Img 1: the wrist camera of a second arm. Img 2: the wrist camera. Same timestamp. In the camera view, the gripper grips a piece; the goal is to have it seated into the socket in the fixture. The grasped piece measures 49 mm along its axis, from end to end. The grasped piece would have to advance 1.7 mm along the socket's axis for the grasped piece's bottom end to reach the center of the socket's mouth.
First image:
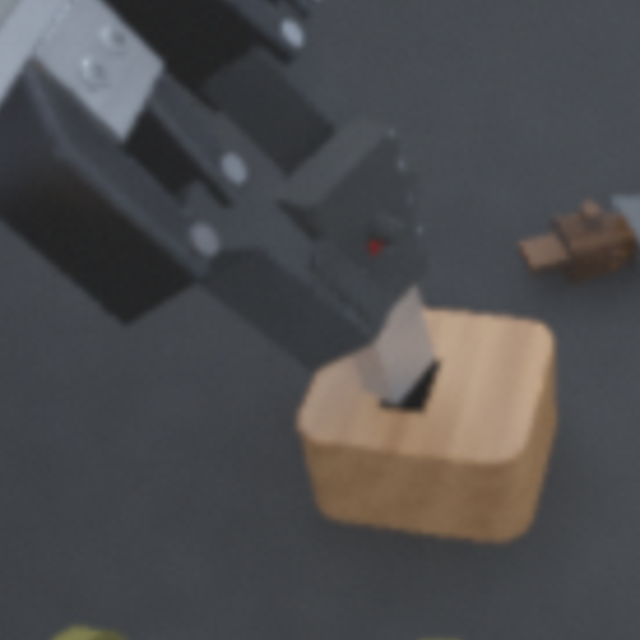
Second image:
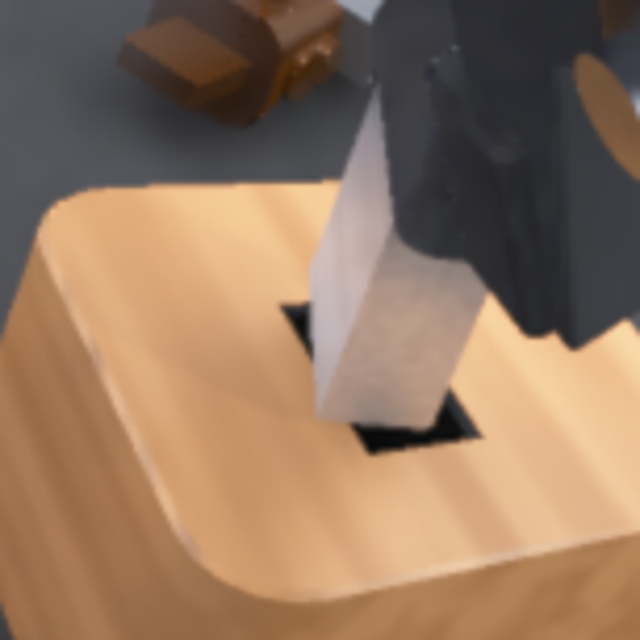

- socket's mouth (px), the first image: [410, 383]
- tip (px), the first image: [400, 375]
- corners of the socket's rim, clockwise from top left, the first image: [399, 356], [440, 361], [421, 411], [380, 406]
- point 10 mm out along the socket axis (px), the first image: [405, 342]
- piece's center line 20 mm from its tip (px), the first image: [375, 296]
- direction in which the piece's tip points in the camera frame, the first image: [0.09, 0.68, 0.73]
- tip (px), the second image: [365, 352]
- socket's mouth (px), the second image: [379, 370]
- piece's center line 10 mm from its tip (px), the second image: [409, 242]
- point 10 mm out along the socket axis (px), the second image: [432, 253]
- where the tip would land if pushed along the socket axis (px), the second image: [356, 372]
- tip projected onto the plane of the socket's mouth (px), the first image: [401, 382]

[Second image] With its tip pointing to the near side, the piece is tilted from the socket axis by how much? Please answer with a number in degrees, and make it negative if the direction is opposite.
-7

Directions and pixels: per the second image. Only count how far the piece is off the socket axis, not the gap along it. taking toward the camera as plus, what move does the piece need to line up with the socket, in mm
-1.1 mm

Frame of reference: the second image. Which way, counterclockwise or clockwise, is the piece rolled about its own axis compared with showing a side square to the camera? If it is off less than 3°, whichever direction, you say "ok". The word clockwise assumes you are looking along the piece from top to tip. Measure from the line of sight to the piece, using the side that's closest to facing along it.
counterclockwise

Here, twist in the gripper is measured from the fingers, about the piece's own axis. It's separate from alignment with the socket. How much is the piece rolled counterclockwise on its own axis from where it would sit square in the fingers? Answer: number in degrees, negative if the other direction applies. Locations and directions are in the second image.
-26

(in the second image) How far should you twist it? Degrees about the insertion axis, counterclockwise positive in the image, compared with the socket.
+20

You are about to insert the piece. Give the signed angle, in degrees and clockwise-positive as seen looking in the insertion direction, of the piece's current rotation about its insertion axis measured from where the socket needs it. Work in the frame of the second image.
+20°

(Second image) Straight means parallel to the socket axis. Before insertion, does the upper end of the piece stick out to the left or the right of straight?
left

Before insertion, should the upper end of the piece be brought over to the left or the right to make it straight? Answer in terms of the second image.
right

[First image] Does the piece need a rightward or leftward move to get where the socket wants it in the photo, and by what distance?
Rightward, 1.6 mm

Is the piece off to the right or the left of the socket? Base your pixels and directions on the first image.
It's off to the left.
